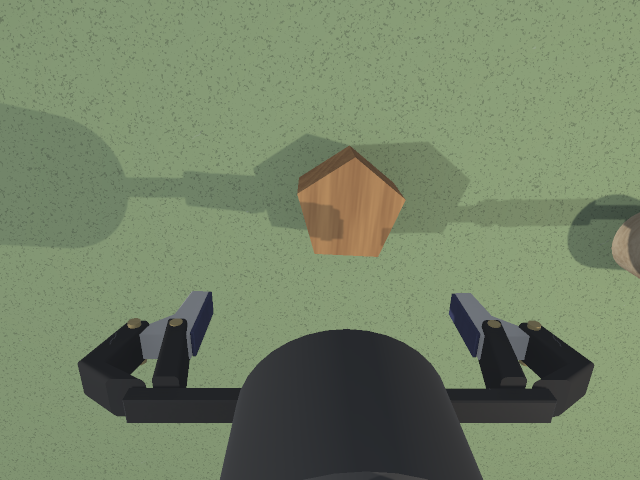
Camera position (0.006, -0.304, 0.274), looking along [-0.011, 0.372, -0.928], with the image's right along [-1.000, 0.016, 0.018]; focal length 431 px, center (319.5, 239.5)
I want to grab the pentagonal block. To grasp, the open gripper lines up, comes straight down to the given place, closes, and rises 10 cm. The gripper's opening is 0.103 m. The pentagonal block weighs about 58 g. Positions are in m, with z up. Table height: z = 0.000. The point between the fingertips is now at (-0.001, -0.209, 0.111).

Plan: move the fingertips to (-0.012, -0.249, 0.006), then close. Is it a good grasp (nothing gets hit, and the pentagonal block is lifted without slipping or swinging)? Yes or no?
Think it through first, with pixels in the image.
Open fingertips: (259, 159) and (423, 162)
Their height above the table: 0.006 m
Way in: clear.
The fingers overlap it by 0.033 m from their tips.
They meet a corner or a slope.
That's too steep for friction to hold.
Answer: No
